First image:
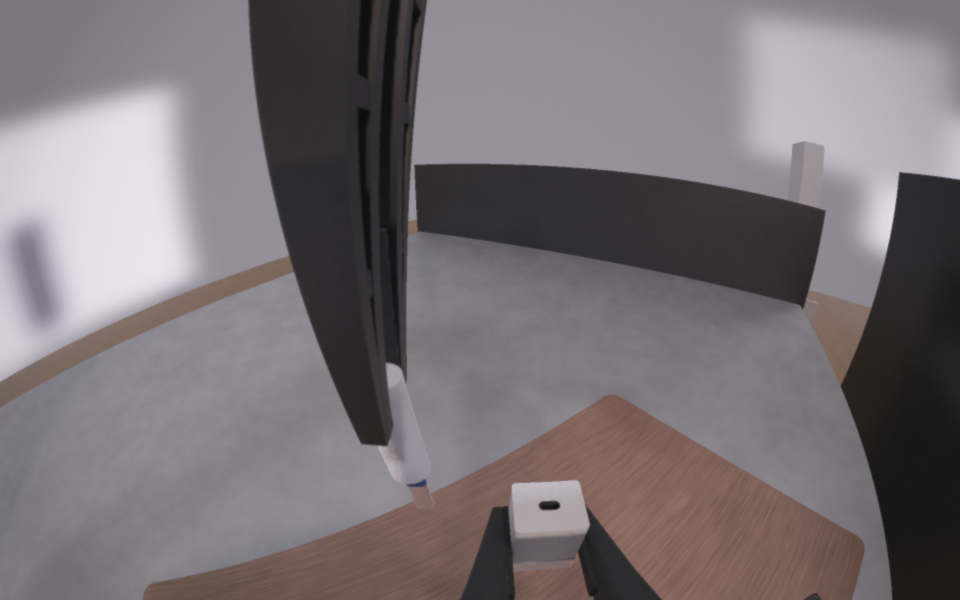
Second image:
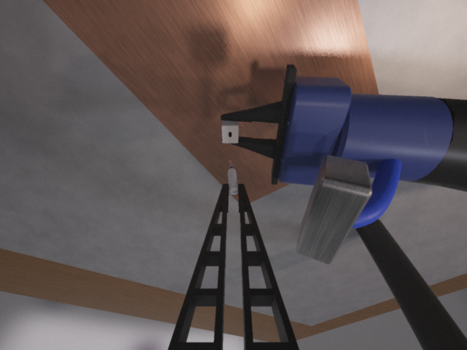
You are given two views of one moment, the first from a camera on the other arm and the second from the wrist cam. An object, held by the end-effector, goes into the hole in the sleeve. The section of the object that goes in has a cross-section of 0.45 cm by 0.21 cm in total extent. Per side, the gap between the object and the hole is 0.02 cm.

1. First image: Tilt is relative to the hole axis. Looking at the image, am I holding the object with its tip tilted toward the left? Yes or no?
No
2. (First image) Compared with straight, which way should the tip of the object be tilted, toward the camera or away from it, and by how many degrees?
Toward the camera, 4°
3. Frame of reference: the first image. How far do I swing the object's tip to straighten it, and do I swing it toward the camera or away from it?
4°, toward the camera
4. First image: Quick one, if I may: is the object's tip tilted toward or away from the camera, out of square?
Away
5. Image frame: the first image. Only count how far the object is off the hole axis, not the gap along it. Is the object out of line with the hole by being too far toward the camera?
Yes
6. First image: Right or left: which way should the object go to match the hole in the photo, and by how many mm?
Right, 29.1 mm
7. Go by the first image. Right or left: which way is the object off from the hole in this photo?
It's off to the left.
